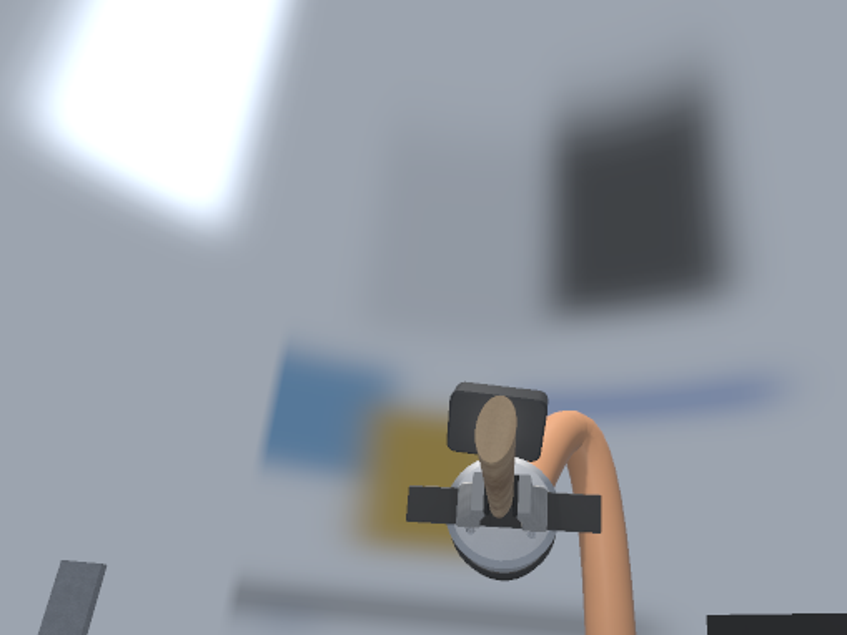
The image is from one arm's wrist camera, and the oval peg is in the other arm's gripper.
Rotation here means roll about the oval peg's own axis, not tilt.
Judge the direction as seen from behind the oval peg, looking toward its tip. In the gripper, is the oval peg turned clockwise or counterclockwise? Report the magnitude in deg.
7.3° counterclockwise

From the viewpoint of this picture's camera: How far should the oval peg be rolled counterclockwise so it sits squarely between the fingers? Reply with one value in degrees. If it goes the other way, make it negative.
7.3

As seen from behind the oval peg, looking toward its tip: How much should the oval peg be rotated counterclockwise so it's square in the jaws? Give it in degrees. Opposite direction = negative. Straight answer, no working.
-7.3

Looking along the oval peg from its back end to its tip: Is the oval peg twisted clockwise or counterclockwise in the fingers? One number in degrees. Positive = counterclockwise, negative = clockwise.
7.3
